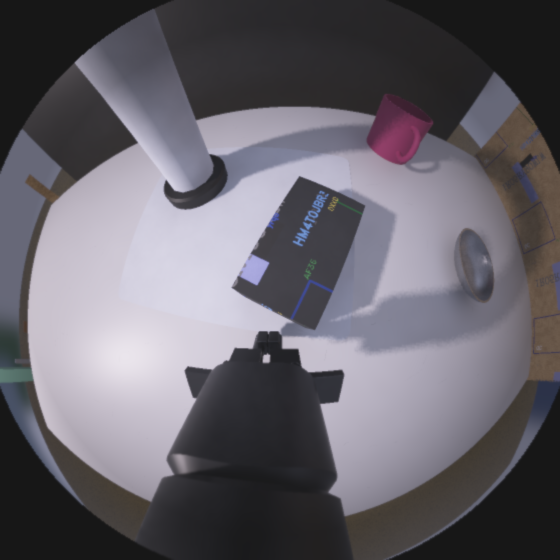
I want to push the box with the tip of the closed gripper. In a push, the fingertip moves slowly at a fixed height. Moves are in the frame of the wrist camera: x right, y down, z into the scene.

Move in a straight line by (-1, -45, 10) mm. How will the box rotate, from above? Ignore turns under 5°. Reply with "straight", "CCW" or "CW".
CW
